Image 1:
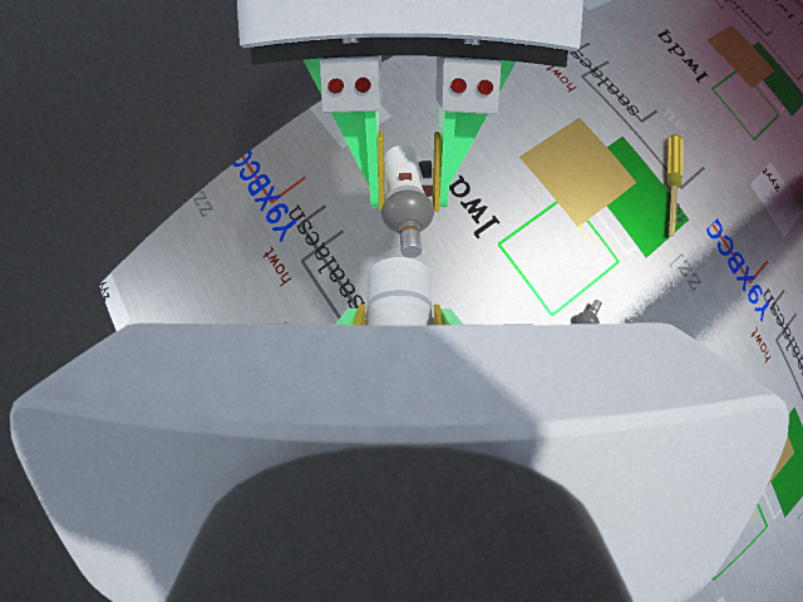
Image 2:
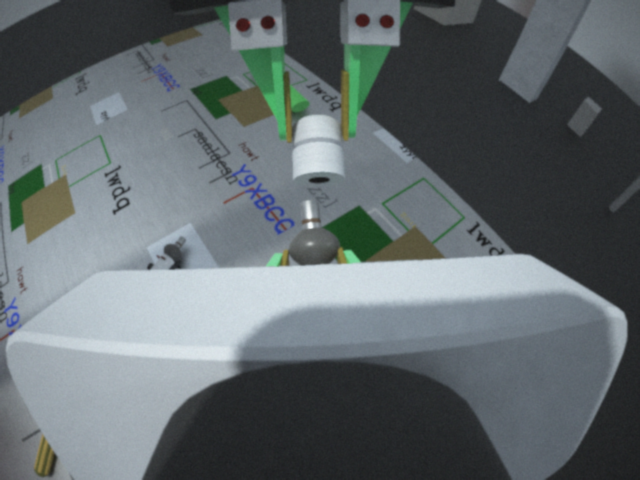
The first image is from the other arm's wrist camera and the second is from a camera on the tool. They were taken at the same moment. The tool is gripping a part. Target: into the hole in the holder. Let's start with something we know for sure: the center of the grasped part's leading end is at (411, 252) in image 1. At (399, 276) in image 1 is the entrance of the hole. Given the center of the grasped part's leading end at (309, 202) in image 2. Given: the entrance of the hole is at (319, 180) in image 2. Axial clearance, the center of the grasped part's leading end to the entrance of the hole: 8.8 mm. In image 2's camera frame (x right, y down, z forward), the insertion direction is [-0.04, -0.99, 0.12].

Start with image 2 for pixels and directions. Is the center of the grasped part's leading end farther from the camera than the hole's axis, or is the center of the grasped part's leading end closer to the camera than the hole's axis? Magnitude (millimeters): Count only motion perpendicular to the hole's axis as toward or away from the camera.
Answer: closer, 1 mm
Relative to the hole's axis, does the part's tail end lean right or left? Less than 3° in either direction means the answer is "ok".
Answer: right
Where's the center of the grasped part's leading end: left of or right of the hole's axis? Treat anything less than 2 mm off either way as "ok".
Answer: left
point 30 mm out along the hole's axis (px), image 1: (399, 207)
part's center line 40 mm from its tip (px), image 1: (403, 169)
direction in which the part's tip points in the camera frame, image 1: [0.07, 0.87, -0.49]
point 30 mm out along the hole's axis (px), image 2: (322, 259)
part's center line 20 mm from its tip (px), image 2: (314, 255)
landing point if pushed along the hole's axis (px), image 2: (308, 179)
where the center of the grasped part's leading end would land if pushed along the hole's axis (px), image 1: (412, 274)
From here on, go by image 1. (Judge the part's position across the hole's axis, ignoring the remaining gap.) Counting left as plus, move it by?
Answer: 4 mm
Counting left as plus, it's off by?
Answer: -4 mm
